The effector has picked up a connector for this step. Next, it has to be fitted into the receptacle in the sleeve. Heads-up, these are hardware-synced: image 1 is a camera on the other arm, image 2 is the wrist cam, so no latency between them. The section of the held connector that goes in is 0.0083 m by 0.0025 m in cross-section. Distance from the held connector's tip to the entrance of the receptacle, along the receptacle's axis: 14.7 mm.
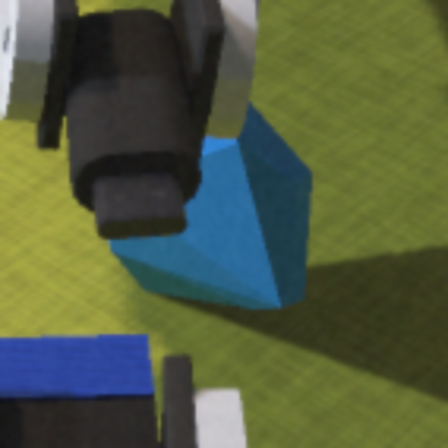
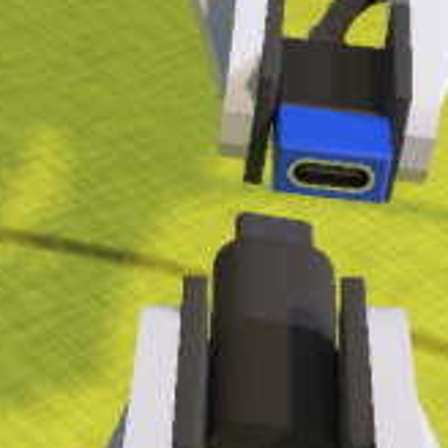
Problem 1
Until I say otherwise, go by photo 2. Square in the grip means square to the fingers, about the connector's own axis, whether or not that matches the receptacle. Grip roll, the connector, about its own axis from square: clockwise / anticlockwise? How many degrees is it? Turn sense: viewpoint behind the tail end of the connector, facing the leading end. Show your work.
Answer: Across its leading end, its midline runs from [235, 218] to [312, 230]
Square in the fingers, that would run from [235, 223] to [313, 224]
So it's rolled about 11° clockwise
=> 11° clockwise
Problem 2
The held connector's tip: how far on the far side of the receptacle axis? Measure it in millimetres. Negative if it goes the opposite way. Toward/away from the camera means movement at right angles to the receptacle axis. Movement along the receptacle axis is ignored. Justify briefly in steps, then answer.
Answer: Photo 2: leading end at [274, 224], receptacle at [331, 175]
Photo 1: leading end at [141, 228], receptacle at [71, 365]
Let g be the gap along the axis, d the offset away from photo 2's camera, and s the offset to the right in photo 2
s ≈ -6.3 mm
In photo 2 it looks 4.9 mm out along the axis: 0.59 g + 0.81 d + 0.02 s = 4.9
In photo 1 it looks 11.8 mm out along the axis: 0.64 g - 0.75 d + 0.16 s = 11.8
Solving: g = 14.7 mm, d = -4.5 mm
=> -4.5
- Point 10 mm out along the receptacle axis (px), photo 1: [66, 292]
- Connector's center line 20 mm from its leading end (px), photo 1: [127, 109]
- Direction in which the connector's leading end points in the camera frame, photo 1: [0.04, 0.51, -0.86]
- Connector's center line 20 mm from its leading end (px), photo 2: [273, 353]
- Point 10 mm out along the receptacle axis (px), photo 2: [333, 230]
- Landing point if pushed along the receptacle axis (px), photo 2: [274, 144]
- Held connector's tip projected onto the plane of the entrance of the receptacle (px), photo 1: [154, 330]
